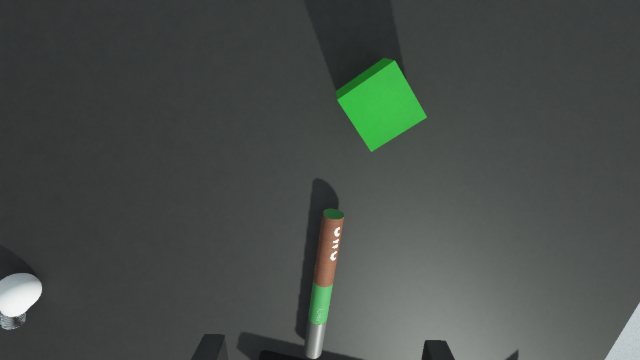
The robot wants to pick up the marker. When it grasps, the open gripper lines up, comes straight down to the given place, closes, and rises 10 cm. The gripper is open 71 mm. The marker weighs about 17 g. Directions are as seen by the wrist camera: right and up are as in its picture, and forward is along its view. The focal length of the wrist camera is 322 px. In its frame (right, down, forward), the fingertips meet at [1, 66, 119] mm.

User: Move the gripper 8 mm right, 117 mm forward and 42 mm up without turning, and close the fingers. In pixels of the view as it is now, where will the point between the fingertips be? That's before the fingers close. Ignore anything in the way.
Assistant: [333, 213]

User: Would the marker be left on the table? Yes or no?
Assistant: No

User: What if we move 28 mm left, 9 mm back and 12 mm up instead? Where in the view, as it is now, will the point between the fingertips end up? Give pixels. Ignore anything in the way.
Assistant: [242, 340]

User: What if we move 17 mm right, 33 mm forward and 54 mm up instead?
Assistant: [359, 205]

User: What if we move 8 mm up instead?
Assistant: [323, 338]

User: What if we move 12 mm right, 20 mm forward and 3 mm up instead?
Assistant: [351, 327]

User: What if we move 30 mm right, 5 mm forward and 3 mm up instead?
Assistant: [402, 343]

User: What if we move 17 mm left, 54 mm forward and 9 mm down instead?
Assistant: [291, 319]

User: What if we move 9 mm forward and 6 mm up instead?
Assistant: [323, 332]
